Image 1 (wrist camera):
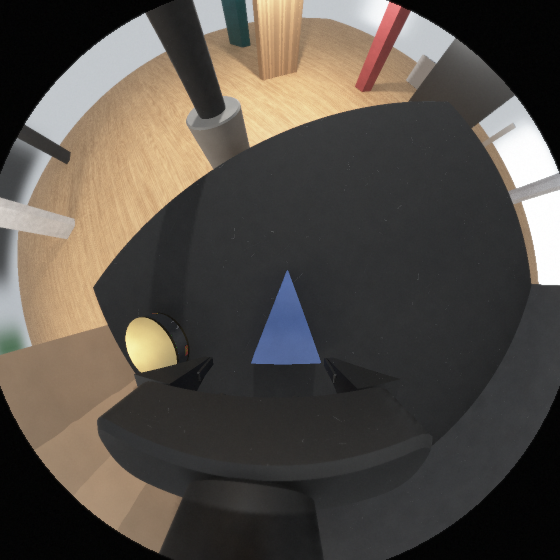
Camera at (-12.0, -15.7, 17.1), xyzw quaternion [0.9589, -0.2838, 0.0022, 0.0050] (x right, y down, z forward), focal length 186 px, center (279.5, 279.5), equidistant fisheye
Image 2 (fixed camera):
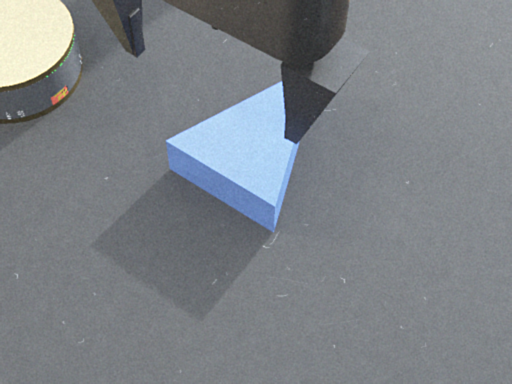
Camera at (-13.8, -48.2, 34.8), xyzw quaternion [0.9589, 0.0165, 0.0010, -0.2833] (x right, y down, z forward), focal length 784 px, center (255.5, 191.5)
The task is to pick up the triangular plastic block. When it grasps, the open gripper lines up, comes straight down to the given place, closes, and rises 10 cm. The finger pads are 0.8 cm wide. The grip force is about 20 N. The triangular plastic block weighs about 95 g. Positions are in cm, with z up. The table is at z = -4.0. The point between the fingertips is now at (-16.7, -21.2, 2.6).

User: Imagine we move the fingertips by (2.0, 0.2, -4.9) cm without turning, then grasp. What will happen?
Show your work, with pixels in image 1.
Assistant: Open fingertips: (240, 332) and (328, 331)
Their height above the table: 1.7 cm
Way in: clear.
The fingers overlap it by 1.1 cm from their tips.
Width at the pads: 5.3 cm
Once gripped, the pads press on it about 20° from head-on.
Weight: about 95 g
Center of mass: (286, 331), 0.2 cm horizontally from the middle of where it's gripped
The pads can hold that.
Answer: It's held firmly, and lifts cleanly.
